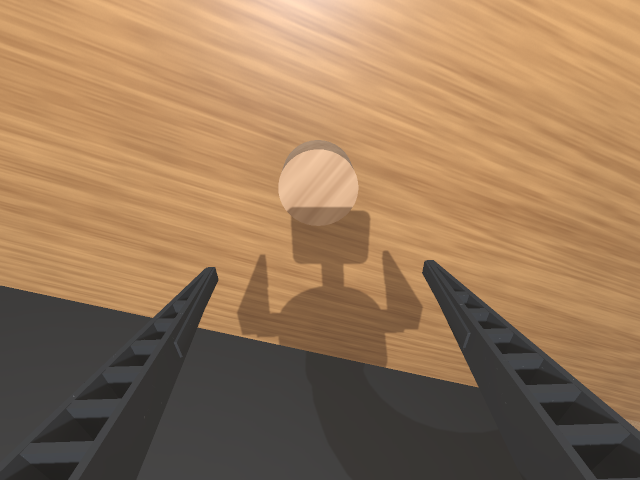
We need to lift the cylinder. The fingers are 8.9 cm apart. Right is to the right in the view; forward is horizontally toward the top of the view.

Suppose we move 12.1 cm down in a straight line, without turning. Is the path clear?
No
